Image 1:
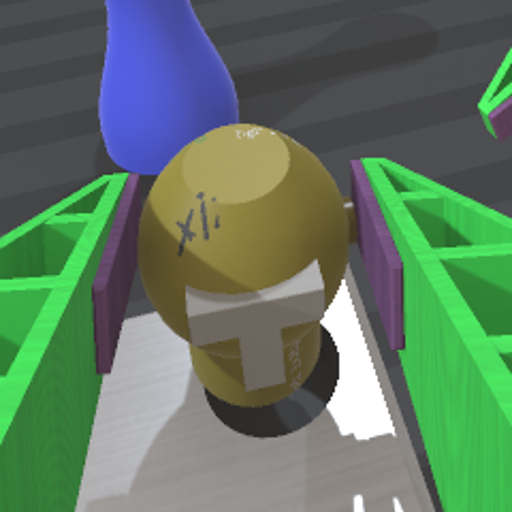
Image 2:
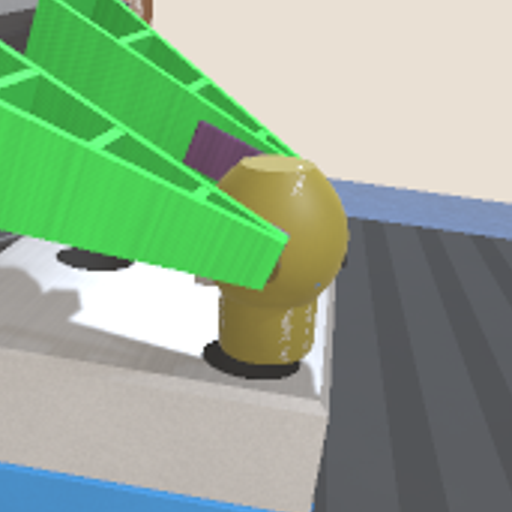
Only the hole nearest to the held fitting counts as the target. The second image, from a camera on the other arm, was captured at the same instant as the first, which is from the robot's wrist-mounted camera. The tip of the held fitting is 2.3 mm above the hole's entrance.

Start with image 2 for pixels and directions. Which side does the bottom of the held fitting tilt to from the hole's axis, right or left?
right
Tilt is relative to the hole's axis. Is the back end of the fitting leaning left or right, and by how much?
Left, 4°
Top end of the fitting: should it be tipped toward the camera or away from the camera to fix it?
away
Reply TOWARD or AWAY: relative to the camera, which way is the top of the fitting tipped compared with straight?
TOWARD
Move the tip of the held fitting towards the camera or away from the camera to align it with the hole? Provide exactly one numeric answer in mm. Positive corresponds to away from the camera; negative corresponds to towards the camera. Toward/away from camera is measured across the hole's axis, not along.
-1.3
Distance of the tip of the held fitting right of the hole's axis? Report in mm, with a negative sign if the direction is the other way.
2.1
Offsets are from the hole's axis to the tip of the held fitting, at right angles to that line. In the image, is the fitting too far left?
No
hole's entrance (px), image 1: [271, 367]
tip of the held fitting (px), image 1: [256, 343]
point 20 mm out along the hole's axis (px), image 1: [252, 251]
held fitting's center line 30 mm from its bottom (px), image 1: [236, 170]
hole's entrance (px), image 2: [250, 357]
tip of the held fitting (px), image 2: [265, 344]
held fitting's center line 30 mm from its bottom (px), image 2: [277, 171]
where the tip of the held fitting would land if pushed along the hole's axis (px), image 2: [263, 356]
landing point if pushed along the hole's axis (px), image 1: [258, 355]
